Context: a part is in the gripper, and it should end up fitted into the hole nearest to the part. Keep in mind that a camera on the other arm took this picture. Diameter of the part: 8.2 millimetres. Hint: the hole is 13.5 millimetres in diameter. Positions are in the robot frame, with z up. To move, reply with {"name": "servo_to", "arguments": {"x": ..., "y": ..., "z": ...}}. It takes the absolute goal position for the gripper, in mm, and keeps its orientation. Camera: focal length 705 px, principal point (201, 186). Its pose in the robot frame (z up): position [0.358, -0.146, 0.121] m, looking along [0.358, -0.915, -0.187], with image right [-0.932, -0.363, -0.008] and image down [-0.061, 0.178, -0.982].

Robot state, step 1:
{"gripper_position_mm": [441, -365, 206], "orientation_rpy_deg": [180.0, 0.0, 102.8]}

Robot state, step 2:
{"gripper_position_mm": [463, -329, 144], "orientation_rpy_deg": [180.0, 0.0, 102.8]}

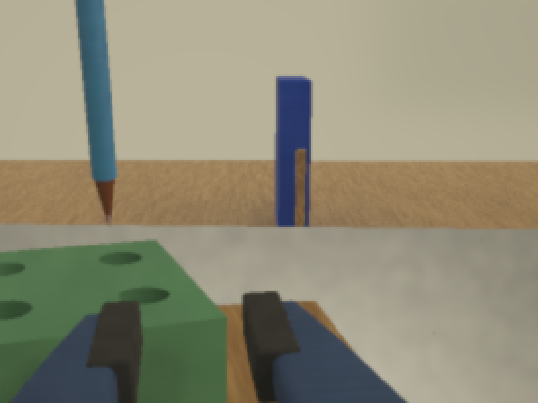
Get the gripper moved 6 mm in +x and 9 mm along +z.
{"name": "servo_to", "arguments": {"x": 469, "y": -329, "z": 153}}
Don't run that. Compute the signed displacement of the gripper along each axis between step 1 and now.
[22, 36, -62]
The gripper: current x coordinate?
463 mm
